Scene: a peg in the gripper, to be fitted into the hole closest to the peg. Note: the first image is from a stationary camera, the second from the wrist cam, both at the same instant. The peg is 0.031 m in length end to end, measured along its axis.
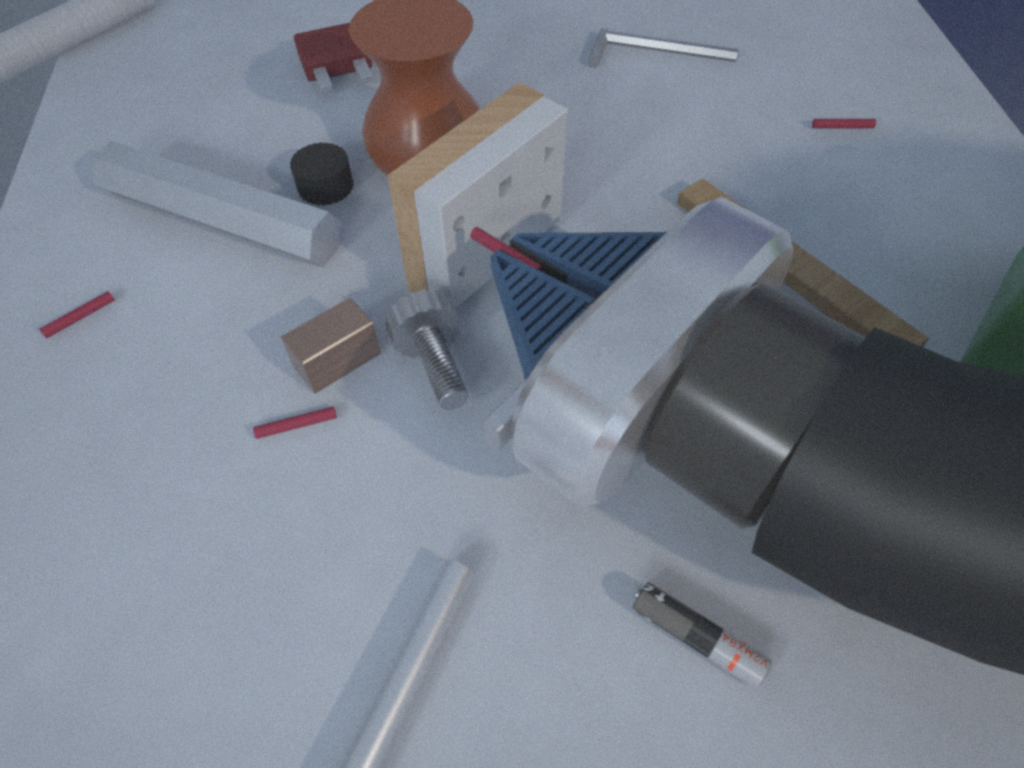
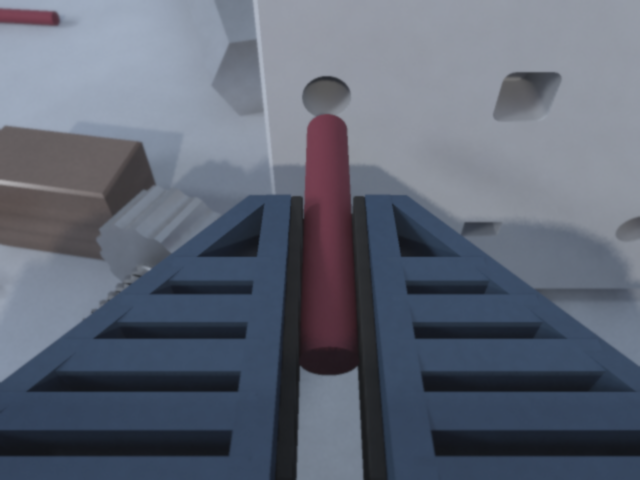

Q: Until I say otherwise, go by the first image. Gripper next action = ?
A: It's lined up and straight, so slide it straight in.
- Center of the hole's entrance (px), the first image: [458, 223]
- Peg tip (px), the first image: [474, 232]
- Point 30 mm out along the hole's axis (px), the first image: [519, 261]
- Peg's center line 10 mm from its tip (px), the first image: [494, 245]
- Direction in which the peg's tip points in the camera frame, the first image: [-0.76, -0.54, 0.37]
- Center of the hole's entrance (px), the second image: [326, 97]
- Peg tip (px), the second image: [327, 131]
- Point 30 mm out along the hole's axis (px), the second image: [328, 277]
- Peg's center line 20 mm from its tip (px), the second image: [328, 258]
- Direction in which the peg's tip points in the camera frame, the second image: [0.00, -0.75, 0.67]
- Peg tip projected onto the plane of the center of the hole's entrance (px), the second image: [326, 94]
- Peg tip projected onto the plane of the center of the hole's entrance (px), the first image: [458, 222]
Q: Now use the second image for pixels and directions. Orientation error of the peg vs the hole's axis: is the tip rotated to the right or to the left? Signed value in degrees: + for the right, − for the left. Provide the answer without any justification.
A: 0
